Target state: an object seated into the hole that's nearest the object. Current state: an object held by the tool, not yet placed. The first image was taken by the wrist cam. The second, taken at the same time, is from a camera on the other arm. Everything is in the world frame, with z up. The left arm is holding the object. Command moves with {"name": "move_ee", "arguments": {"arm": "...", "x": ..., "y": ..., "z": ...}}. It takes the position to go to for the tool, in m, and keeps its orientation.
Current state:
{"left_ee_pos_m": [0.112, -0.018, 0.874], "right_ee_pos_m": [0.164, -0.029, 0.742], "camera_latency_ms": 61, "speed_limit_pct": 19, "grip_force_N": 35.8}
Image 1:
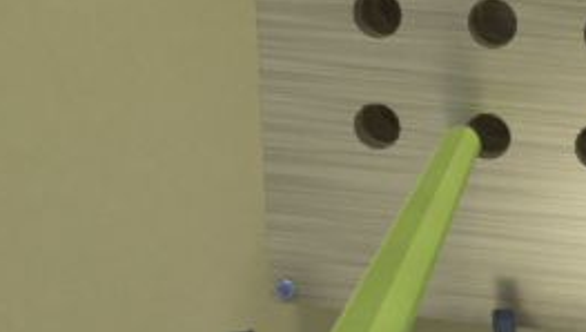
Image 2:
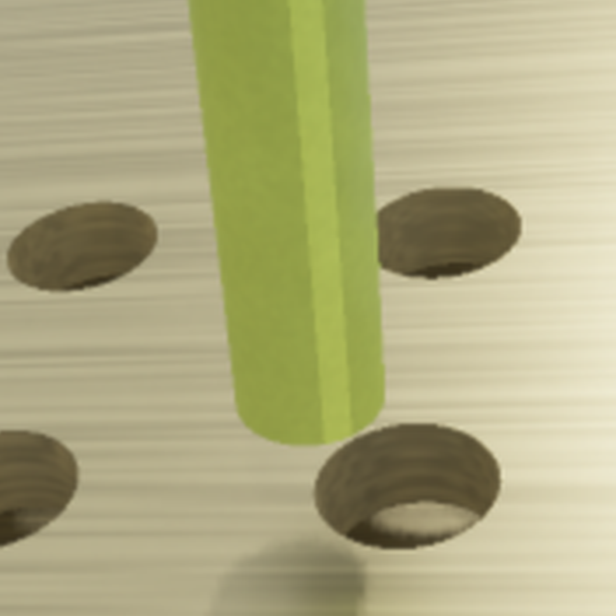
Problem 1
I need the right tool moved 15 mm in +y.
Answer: {"name": "move_ee", "arguments": {"arm": "right", "x": 0.164, "y": -0.014, "z": 0.742}}
